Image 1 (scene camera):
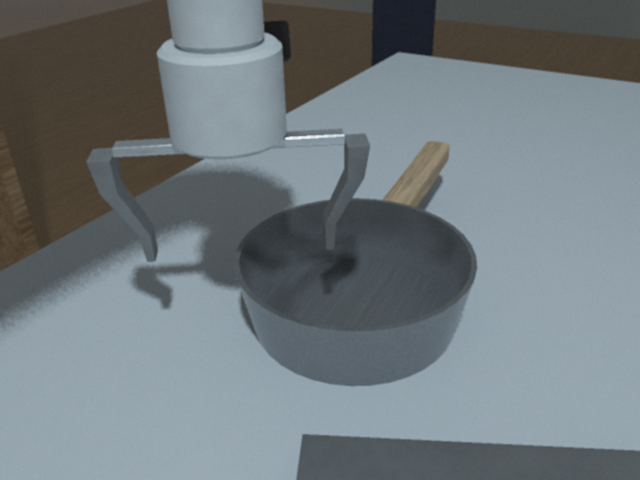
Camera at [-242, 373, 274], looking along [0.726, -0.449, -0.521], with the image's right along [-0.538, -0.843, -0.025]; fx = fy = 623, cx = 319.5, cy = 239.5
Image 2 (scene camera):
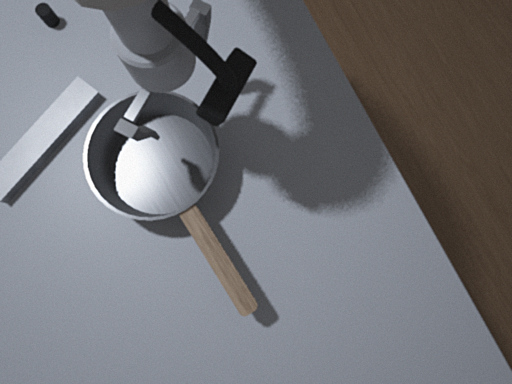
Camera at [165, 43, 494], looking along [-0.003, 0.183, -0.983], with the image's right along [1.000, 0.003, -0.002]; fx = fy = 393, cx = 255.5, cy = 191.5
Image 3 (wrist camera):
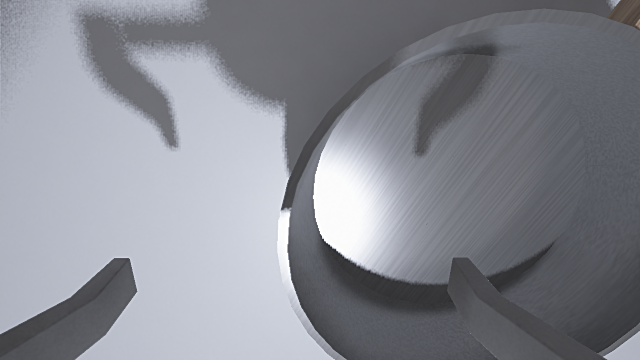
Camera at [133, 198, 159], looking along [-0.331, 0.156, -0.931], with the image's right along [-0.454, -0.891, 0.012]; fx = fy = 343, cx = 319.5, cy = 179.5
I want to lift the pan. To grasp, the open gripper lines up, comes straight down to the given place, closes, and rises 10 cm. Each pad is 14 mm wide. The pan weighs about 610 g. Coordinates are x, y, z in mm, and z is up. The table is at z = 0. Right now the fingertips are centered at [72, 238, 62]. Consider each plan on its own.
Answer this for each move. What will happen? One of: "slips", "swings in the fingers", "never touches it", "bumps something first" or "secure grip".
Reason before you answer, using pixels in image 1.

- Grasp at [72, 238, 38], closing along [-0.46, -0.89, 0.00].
Open fingertips: [162, 286] and [325, 274]
Their height above the table: 38 mm
Way in: clear.
The fingers overlap it by 13 mm from their tips.
Width at the pads: 7 mm
Once gripped, the pads press on it about 10° from head-on.
Weight: about 610 g
Center of mass: [358, 286], 81 mm horizontally from the middle of where it's gripped
That's more twist than the pads can resist.
Answer: swings in the fingers

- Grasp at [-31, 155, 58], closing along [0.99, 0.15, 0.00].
Open fingertips: [381, 252] and [527, 332]
Their height above the table: 58 mm
Way in: clear.
Between the pads: nothing. They close 7 mm short of it.
Answer: never touches it
